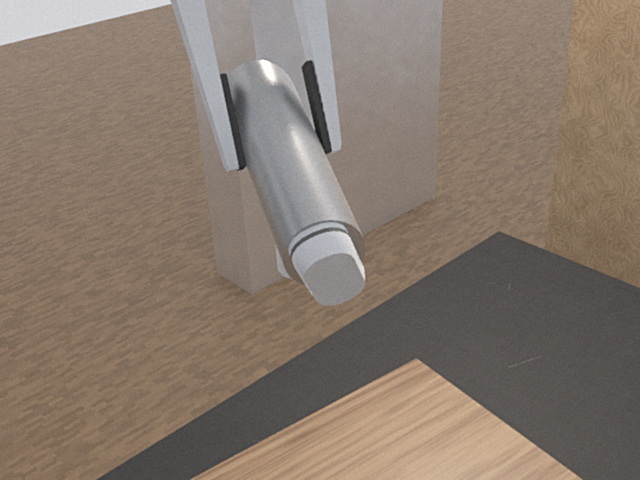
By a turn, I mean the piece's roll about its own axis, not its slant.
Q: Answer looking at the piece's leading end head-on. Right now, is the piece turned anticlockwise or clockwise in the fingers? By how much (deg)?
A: 21.3 degrees anticlockwise

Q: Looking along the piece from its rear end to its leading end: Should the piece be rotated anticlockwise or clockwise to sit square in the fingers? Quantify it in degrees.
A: 21.3 degrees anticlockwise

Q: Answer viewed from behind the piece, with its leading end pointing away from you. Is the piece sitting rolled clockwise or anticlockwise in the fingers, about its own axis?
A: clockwise
